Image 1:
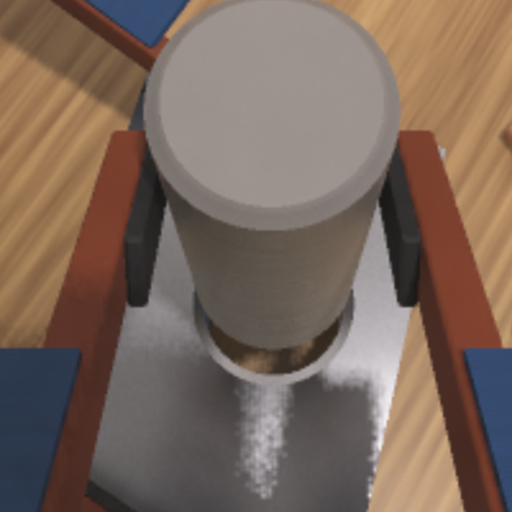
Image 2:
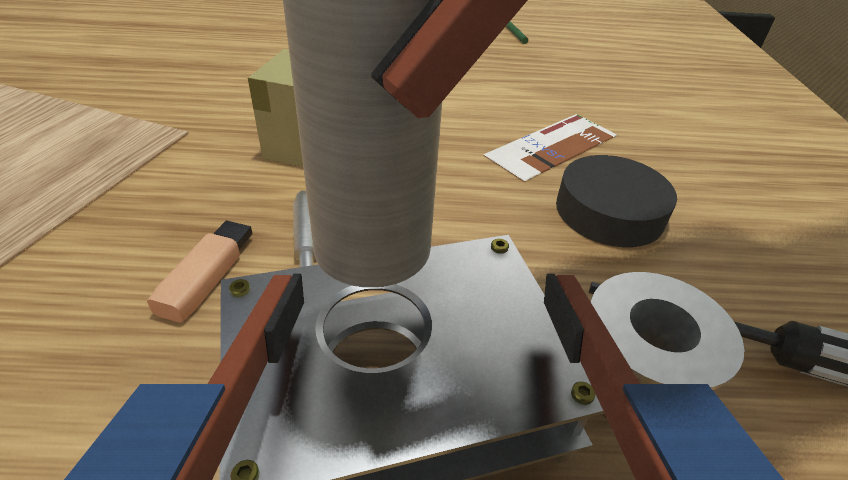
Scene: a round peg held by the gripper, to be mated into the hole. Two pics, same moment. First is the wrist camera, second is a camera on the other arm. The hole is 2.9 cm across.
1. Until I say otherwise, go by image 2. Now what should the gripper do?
It's lined up and straight, so guide it straight in.
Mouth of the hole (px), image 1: (273, 301)
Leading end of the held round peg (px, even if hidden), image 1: (273, 269)
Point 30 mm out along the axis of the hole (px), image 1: (273, 266)
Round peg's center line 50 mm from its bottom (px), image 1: (272, 183)
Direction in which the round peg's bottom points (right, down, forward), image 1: [0.00, 0.41, 0.91]
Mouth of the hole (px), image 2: (374, 323)
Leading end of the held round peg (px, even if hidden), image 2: (372, 251)
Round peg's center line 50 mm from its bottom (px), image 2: (368, 54)
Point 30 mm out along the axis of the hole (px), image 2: (372, 245)
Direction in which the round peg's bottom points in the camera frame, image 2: [-0.05, 0.74, 0.67]
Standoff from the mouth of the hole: 28 mm
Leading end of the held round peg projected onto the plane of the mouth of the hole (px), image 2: (374, 323)
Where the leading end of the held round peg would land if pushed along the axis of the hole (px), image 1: (273, 301)

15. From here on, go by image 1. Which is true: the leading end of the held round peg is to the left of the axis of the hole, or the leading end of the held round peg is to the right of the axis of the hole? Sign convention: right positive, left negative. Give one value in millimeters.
0
